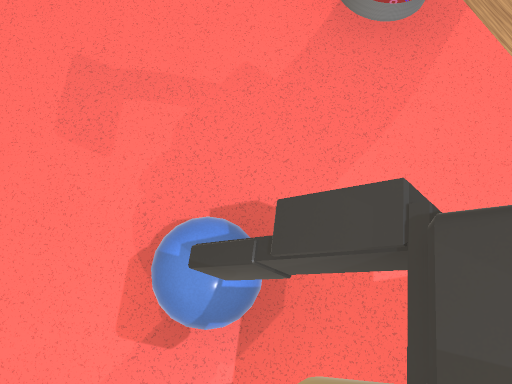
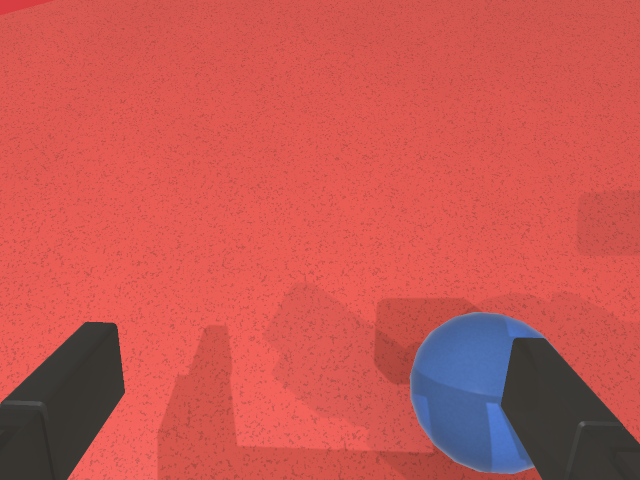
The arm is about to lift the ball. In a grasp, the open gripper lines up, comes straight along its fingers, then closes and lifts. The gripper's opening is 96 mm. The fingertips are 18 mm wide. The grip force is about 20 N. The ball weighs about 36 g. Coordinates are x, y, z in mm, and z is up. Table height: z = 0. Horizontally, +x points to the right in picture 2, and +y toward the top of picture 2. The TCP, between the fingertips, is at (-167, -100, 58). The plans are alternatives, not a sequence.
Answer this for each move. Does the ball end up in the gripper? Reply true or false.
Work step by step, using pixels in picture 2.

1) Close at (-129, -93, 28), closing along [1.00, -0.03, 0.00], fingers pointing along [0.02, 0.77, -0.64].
Open fingertips: (282, 366) and (583, 377)
Their height above the table: 28 mm
Way in: clear.
The fingers overlap it by 25 mm from their tips.
Width at the pads: 47 mm
Once gripped, the pads press on it head-on.
Weight: about 36 g
Center of mass: (487, 388)
The pads can hold that.
Answer: true

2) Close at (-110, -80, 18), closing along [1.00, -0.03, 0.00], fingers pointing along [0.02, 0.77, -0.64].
Open fingertips: (341, 338) and (613, 348)
Their height above the table: 18 mm
Way in: clear.
The fingers overlap it by 41 mm from their tips.
Width at the pads: 48 mm
Once gripped, the pads press on it head-on.
Weight: about 36 g
Center of mass: (487, 388)
The pads can hold that.
Answer: true

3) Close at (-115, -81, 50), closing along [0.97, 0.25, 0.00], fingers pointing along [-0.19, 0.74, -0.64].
Open fingertips: (335, 349) and (636, 273)
Their height above the table: 50 mm
Way in: clear.
The fingers overlap it by 7 mm from their tips.
They meet a corner or a slope.
That's too steep for friction to hold.
Answer: false
